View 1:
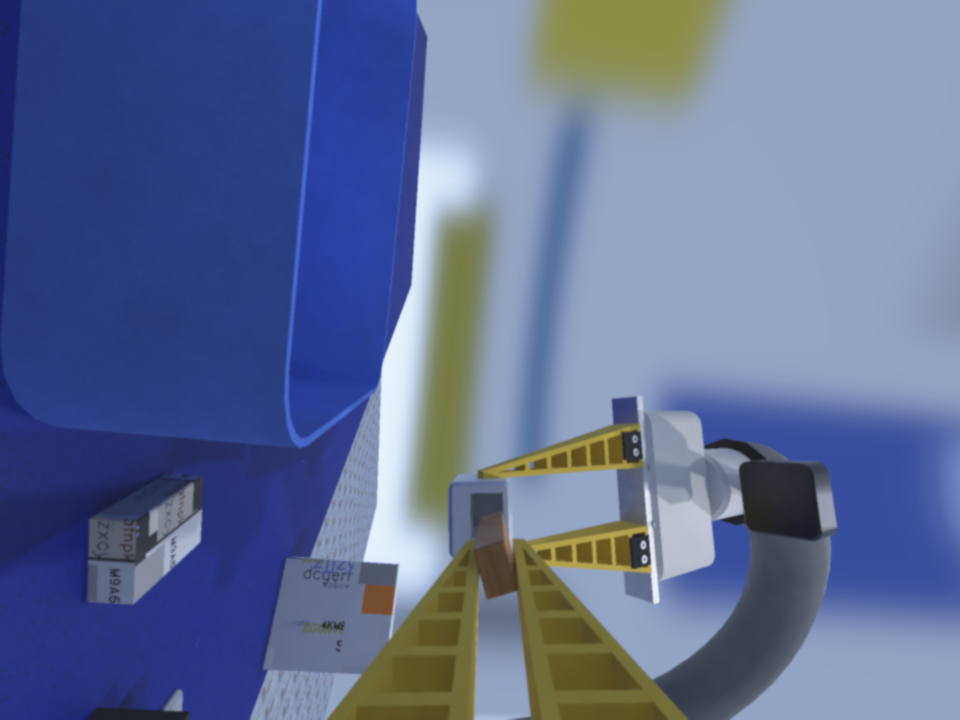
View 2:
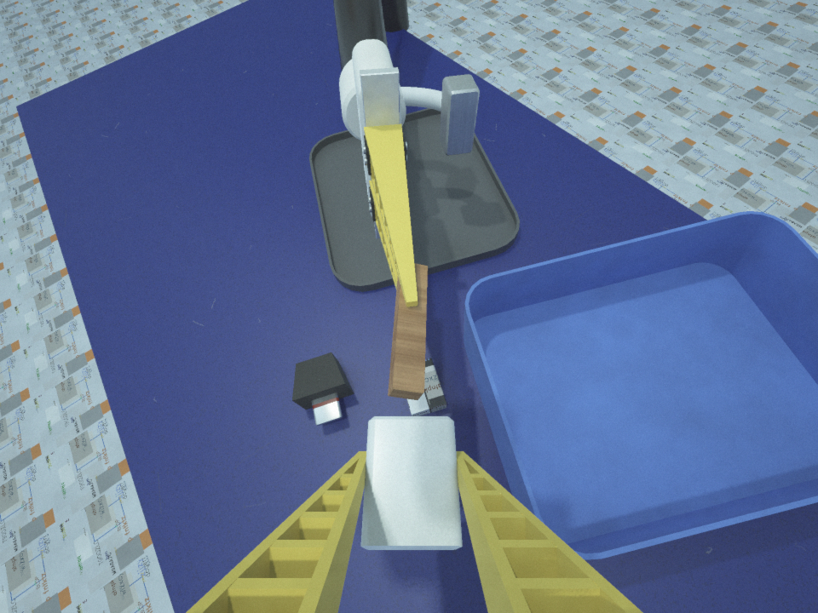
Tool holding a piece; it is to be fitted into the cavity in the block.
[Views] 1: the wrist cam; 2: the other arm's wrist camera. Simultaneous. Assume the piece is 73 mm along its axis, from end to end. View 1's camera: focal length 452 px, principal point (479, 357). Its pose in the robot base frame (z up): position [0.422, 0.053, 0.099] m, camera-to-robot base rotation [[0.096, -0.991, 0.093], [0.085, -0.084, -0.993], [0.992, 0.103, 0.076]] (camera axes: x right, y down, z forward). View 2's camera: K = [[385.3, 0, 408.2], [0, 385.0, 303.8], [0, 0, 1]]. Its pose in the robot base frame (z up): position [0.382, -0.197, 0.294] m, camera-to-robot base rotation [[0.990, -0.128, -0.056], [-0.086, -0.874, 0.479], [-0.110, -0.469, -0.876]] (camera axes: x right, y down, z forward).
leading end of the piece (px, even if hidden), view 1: (495, 530)
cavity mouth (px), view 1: (486, 515)
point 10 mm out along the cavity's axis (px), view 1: (486, 519)
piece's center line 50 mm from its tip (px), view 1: (495, 553)
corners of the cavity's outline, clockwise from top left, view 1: (469, 493), (503, 492), (504, 538), (470, 538)
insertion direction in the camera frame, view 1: [0.02, 0.17, 0.99]
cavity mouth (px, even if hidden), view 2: (415, 424)
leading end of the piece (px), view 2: (405, 394)
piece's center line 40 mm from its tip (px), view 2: (409, 318)
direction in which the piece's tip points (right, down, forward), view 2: [-0.05, 0.81, -0.58]
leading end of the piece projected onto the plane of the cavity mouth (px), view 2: (405, 421)
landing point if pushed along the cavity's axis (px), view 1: (495, 525)

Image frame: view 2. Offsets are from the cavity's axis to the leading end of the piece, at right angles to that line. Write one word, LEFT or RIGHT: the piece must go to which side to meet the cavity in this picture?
RIGHT

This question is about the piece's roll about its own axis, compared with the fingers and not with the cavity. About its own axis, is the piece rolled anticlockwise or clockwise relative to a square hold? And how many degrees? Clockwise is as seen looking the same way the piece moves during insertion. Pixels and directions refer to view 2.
anticlockwise, 15 degrees

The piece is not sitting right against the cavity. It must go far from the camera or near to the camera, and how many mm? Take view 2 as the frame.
Far from the camera, by 4.0 mm.

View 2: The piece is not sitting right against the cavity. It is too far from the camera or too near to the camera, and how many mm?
Too near to the camera, by 4.0 mm.

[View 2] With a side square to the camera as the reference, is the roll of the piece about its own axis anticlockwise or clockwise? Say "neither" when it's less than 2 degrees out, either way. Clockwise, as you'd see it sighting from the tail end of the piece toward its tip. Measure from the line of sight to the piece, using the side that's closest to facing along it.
anticlockwise

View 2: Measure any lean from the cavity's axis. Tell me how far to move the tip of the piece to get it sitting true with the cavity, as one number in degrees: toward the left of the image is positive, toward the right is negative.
-3°

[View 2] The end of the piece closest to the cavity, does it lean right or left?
It leans left.

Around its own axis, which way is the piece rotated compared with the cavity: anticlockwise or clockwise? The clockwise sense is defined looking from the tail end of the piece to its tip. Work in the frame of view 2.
anticlockwise

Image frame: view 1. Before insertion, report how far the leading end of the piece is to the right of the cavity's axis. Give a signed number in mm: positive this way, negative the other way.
4.0
